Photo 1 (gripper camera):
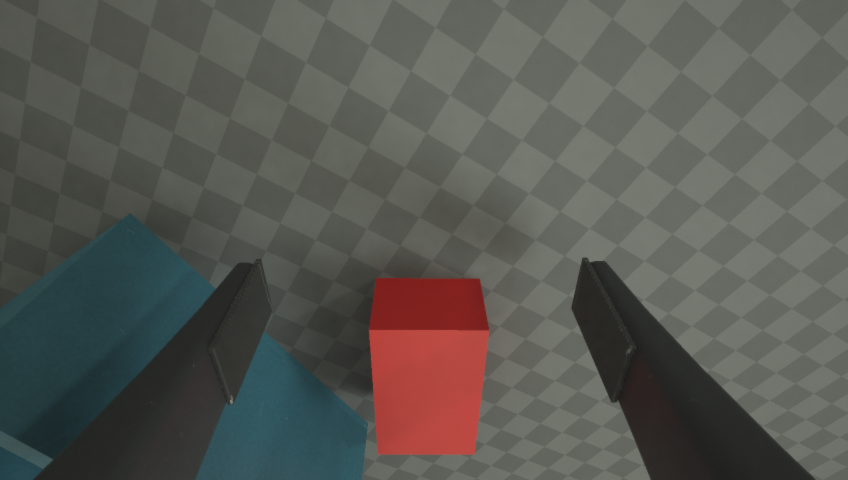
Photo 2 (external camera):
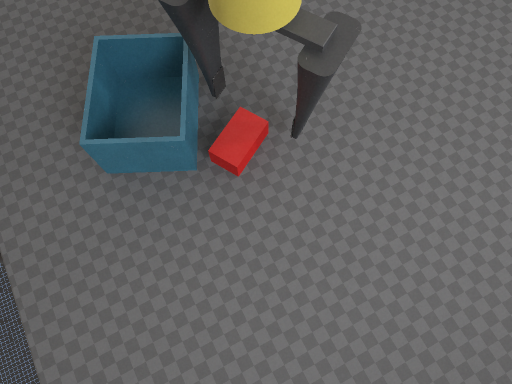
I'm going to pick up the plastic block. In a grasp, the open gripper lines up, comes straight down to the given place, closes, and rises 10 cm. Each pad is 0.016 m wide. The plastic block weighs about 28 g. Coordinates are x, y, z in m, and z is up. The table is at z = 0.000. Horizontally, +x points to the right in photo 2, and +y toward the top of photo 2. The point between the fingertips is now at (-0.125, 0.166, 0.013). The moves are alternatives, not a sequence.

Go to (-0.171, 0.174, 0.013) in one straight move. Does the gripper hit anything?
Yes

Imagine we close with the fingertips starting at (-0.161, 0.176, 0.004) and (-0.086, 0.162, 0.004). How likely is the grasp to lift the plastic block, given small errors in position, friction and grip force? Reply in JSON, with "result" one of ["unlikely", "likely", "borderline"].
{"result": "unlikely"}

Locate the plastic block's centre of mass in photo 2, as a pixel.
(239, 141)

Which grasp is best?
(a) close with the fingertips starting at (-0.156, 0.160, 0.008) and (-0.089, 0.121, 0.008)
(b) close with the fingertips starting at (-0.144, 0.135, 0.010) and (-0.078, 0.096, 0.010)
(a)

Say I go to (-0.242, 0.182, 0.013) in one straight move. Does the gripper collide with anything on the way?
Yes.

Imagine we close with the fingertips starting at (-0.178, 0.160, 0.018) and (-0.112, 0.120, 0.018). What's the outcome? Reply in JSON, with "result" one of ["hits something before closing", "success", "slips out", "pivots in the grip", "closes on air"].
{"result": "hits something before closing"}
